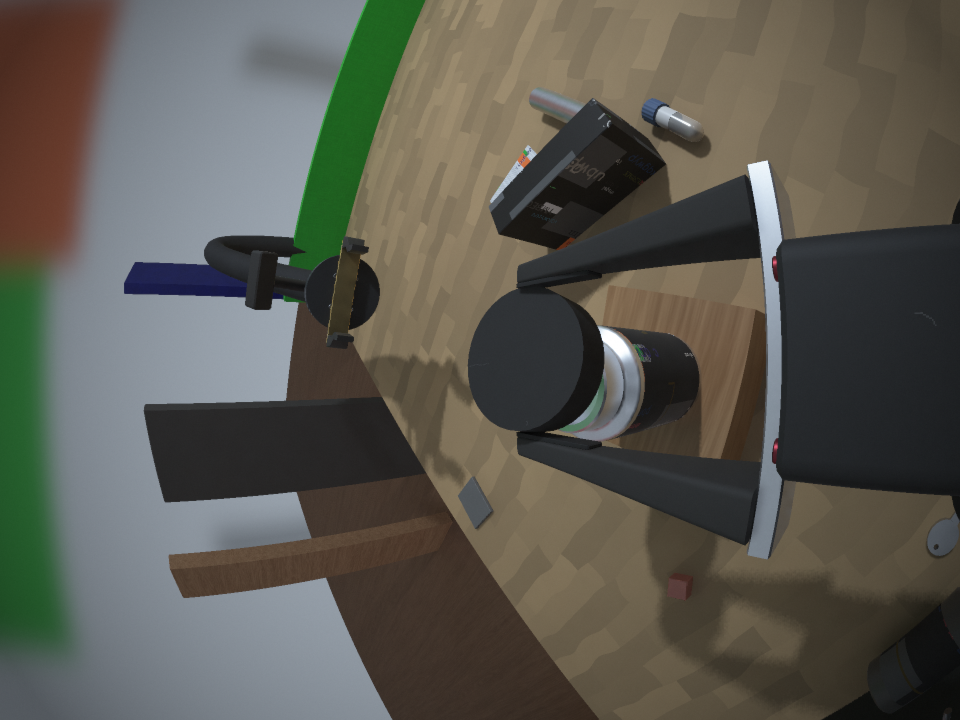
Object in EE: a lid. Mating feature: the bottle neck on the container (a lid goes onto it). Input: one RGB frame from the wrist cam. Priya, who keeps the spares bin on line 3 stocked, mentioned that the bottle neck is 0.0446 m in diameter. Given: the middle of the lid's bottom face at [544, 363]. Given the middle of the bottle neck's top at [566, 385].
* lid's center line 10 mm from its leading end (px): [527, 359]
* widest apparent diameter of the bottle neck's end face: 92 px
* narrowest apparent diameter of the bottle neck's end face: 70 px
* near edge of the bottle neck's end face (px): [604, 384]
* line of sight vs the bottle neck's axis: 40°
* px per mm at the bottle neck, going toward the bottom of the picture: 2.2
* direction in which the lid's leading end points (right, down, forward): [0.69, 0.16, 0.70]
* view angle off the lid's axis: 37°
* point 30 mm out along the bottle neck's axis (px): [519, 388]
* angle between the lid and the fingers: 82°
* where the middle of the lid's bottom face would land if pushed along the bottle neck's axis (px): [597, 363]
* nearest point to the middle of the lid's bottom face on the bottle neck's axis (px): [512, 389]
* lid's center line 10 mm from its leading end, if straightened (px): [524, 363]
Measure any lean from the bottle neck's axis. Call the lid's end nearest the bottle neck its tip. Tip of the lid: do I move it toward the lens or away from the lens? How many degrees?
Toward the lens, 8°
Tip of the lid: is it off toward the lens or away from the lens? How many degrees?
Away from the lens, 8°
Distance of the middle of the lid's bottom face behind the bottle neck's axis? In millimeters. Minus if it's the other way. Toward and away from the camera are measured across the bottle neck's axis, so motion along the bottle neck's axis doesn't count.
-18.1
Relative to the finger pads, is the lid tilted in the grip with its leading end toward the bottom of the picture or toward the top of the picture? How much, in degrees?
9° down
